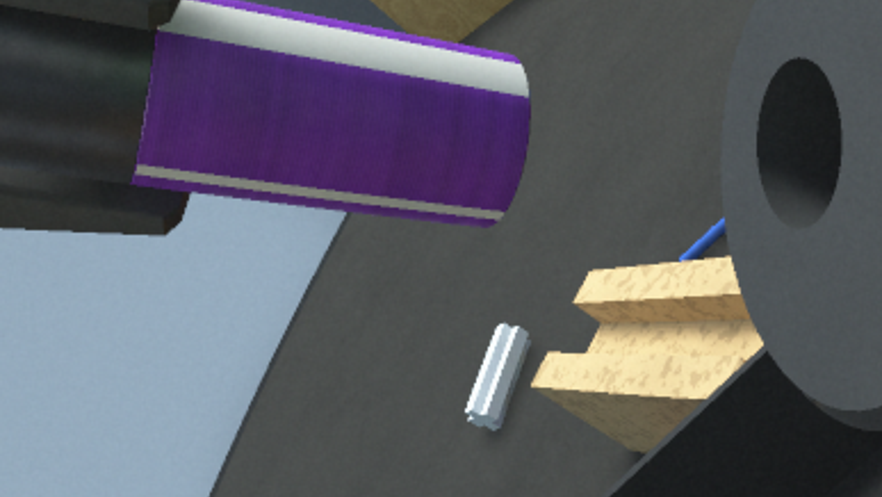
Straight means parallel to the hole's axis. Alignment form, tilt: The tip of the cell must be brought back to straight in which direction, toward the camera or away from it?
The tip must be brought back 7° toward the camera.
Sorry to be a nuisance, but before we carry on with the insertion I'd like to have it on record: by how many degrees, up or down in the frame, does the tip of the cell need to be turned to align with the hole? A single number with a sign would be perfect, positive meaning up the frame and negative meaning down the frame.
+8°
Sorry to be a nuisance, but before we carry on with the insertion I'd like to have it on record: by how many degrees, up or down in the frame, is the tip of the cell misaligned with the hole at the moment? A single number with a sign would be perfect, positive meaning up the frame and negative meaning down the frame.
-8°
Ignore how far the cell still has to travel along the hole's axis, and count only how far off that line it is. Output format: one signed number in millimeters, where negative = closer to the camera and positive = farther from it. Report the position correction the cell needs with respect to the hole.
-3.8
